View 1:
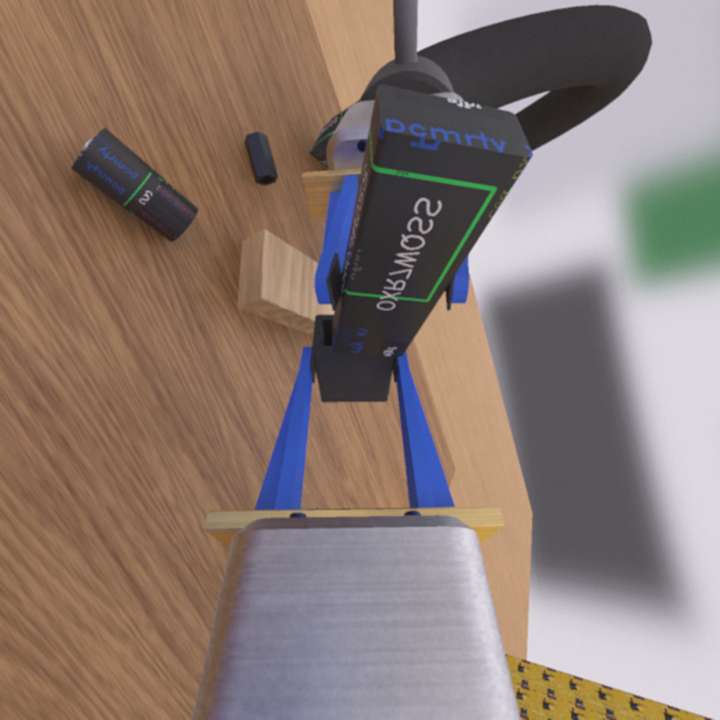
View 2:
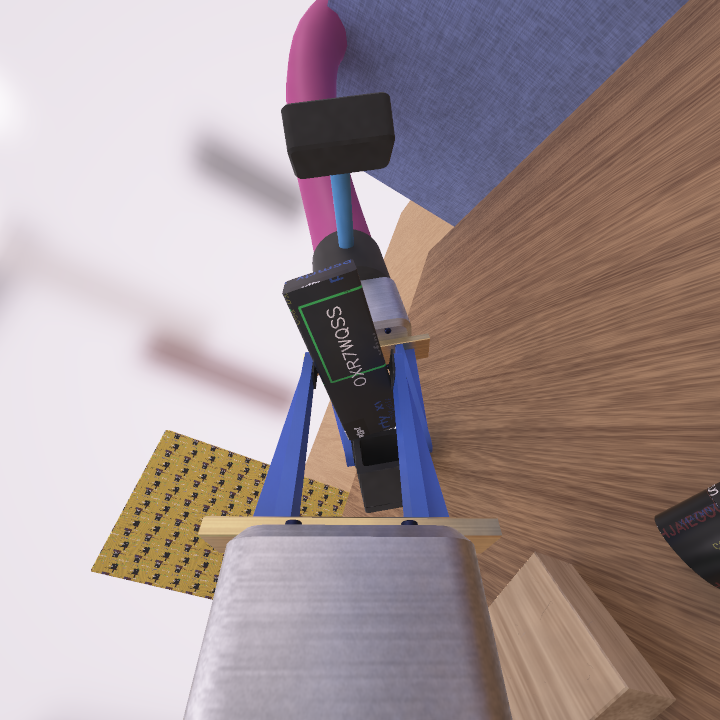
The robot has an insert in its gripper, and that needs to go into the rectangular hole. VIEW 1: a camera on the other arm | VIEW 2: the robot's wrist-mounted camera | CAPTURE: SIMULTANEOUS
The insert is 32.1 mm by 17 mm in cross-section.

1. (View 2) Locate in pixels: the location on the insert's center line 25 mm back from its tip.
(361, 389)
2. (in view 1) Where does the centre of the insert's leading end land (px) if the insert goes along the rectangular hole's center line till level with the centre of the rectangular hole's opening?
(367, 351)
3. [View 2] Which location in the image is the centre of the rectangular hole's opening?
(389, 447)
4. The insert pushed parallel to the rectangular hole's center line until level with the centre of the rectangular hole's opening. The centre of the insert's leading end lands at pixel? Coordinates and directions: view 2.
(375, 432)
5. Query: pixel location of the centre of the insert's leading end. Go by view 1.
(367, 337)
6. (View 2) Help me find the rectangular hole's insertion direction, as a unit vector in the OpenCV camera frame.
[0.10, 0.74, 0.66]
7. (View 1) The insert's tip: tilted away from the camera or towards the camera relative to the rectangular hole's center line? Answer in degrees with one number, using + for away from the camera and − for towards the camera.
9
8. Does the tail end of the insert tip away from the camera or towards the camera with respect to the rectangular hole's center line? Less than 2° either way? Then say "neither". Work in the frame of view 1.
Towards
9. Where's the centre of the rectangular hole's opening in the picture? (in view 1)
(354, 332)
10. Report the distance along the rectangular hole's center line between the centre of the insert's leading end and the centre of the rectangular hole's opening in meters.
0.0099 m
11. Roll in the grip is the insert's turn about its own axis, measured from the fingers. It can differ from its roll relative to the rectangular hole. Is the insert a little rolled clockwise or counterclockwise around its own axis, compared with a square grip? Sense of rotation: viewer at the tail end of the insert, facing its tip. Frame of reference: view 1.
Counterclockwise
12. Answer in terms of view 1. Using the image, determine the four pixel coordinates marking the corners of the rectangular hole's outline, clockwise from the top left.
(322, 319), (385, 319), (388, 345), (320, 346)
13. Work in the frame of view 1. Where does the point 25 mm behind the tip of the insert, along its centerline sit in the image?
(381, 304)
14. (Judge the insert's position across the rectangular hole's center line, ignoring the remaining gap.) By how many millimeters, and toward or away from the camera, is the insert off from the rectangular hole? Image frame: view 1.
11.8 mm toward the camera.
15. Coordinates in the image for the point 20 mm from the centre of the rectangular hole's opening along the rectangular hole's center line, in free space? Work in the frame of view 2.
(387, 426)
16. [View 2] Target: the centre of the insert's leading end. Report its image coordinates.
(373, 422)
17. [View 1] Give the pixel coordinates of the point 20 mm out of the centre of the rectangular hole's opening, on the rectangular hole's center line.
(353, 302)
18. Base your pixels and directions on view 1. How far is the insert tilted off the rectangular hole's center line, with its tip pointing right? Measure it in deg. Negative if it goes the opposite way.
-10
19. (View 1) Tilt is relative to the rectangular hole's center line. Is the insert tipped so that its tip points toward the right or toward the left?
Its tip points toward the left.
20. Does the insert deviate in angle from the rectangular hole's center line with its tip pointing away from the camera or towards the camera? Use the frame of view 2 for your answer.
Towards
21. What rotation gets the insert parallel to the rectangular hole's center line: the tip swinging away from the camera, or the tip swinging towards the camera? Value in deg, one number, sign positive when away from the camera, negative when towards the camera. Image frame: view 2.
8
